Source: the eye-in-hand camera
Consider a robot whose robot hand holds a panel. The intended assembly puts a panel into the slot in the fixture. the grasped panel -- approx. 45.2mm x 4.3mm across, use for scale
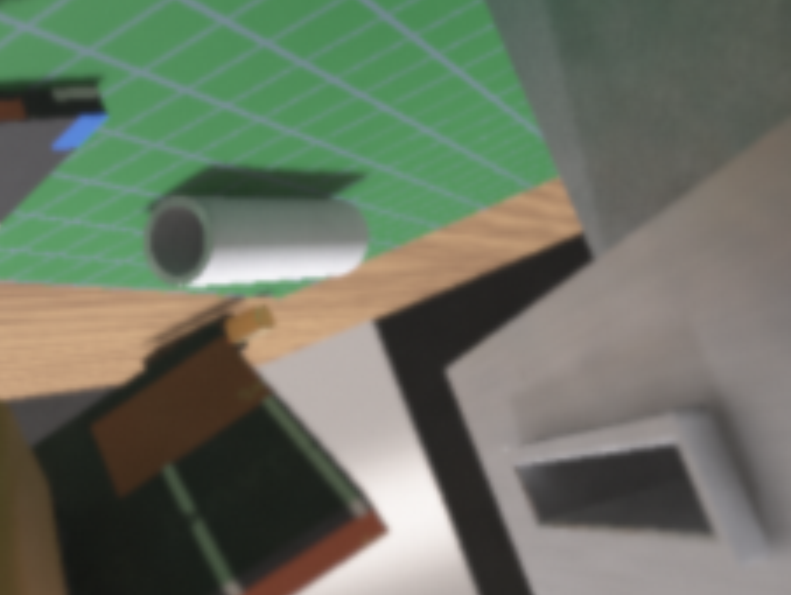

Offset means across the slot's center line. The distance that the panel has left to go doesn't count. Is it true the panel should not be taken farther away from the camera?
Yes
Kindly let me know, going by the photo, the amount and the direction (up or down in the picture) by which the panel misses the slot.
Up, 15.8 mm
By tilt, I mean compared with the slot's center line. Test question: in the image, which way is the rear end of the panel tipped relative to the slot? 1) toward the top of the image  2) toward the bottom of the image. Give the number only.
2
